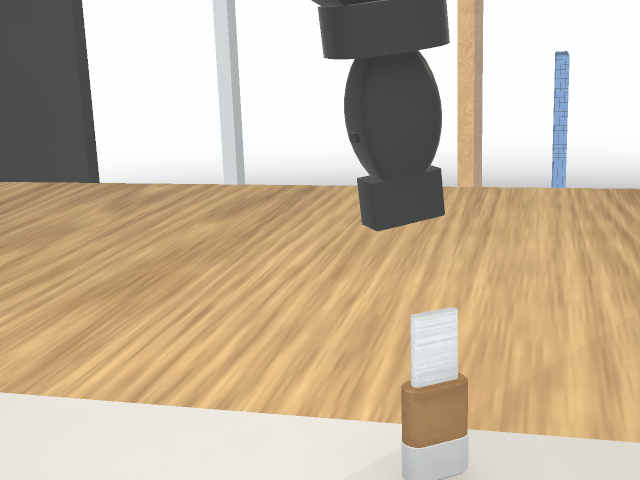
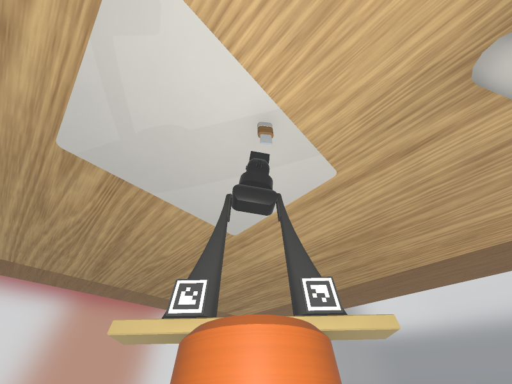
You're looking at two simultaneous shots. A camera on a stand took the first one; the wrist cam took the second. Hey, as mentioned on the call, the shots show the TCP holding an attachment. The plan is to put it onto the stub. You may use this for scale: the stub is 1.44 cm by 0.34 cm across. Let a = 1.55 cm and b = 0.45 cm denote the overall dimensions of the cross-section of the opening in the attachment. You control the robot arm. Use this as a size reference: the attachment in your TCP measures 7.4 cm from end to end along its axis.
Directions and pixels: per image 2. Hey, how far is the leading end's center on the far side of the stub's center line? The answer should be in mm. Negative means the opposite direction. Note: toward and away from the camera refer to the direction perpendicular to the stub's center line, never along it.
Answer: -2.6
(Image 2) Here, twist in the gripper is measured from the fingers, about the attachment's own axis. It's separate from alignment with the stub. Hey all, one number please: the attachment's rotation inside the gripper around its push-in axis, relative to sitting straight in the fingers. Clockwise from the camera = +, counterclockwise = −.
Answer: 8°
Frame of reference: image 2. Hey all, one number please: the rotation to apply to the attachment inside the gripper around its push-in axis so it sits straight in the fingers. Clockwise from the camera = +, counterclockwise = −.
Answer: -8°
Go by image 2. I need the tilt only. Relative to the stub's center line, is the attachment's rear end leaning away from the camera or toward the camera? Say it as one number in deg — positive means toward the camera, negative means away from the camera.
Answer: 1
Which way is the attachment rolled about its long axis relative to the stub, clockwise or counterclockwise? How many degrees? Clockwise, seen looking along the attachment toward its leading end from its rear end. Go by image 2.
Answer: Clockwise, 2°
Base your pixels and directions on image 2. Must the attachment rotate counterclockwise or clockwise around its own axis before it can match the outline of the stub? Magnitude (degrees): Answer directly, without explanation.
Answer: Counterclockwise, 2°
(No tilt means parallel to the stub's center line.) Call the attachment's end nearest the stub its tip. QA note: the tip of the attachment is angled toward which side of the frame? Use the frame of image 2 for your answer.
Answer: Right
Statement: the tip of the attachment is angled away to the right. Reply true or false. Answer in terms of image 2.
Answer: true
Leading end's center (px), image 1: (403, 220)
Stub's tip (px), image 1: (434, 312)
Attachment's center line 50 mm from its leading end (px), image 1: (383, 24)
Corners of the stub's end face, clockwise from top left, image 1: (408, 315), (453, 306), (460, 310), (414, 319)
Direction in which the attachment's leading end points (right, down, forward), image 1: [0.12, 0.95, 0.28]
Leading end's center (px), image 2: (259, 155)
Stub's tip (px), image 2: (266, 144)
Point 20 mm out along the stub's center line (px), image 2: (267, 153)
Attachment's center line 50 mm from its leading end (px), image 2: (255, 187)
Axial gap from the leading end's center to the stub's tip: 26.6 mm
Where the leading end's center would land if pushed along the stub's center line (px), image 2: (259, 142)
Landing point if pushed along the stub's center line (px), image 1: (404, 317)
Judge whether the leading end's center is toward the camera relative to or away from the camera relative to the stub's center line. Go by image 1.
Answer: Toward
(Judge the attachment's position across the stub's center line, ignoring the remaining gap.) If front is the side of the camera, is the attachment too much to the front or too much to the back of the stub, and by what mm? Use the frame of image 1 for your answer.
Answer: Too much to the front, 3.5 mm.
